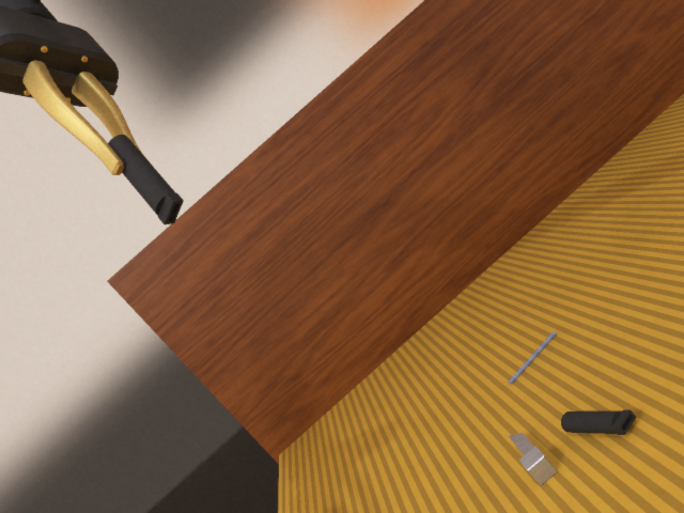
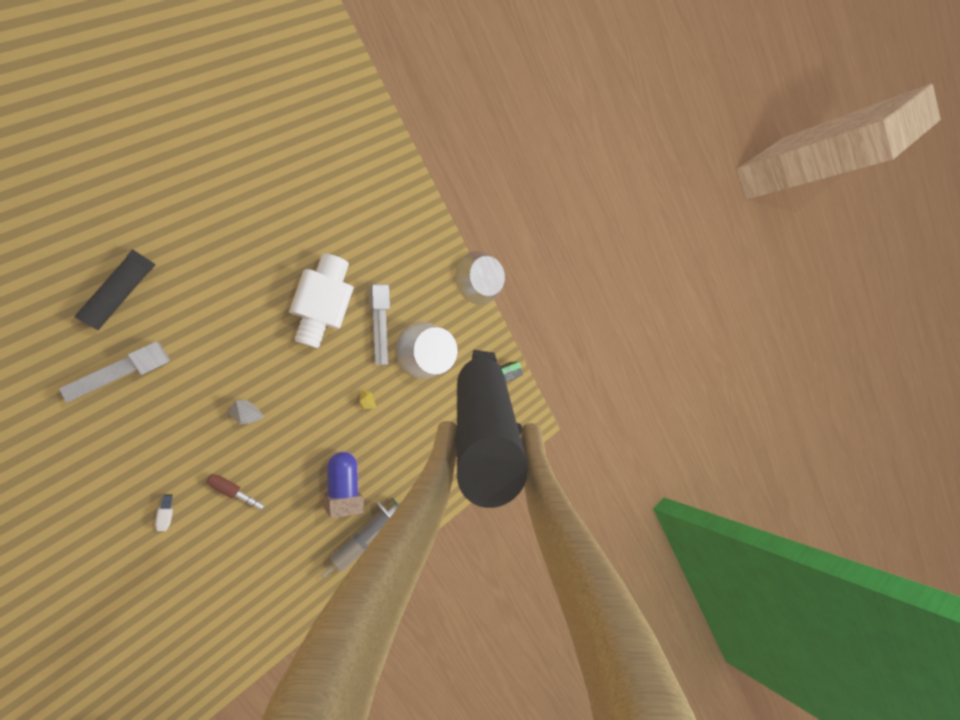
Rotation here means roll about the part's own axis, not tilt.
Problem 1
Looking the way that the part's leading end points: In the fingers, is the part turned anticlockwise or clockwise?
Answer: Clockwise
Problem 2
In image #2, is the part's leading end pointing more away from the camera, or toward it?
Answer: Away
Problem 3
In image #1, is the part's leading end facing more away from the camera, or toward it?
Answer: Toward
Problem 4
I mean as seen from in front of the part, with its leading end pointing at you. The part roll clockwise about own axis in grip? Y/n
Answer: No
